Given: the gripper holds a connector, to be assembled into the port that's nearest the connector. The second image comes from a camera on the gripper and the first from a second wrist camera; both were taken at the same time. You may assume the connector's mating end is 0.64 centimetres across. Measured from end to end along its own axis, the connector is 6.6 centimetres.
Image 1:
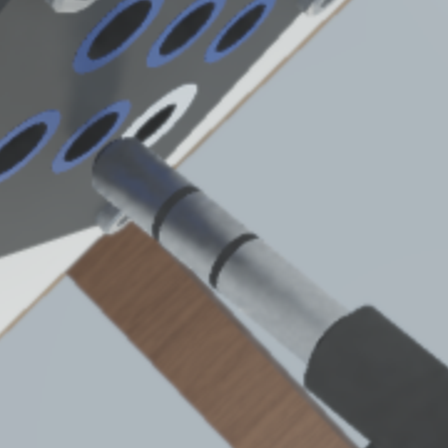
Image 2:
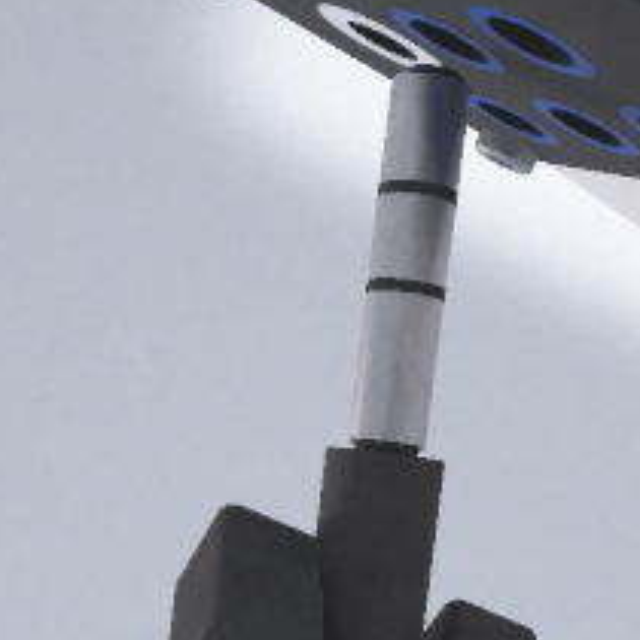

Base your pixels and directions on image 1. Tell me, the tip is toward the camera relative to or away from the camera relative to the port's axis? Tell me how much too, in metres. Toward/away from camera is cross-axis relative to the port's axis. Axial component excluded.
0.0000 m
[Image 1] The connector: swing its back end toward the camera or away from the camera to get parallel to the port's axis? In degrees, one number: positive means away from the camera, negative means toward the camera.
19
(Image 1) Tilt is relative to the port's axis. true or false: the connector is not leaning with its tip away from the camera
false
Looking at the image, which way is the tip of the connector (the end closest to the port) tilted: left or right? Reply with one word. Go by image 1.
left
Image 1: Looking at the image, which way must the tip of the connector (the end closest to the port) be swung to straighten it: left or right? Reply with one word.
right
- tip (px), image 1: (110, 158)
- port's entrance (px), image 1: (91, 136)
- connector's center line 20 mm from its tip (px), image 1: (260, 282)
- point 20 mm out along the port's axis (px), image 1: (236, 292)
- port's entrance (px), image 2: (448, 41)
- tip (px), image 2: (432, 73)
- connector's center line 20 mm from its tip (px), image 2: (400, 330)
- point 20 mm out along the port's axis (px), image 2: (339, 279)
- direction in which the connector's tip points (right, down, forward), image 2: [0.12, -0.99, -0.10]
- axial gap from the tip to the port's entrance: 0.0027 m
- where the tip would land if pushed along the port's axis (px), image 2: (448, 40)
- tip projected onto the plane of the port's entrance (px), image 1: (90, 137)
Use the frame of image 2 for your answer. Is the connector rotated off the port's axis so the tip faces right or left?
left
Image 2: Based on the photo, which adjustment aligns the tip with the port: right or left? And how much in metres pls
0.0001 m right
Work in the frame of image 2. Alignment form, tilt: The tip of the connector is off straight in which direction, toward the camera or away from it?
The tip is off straight by 9° away from the camera.
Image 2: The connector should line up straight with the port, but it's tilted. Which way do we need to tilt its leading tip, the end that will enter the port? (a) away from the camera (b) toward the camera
b
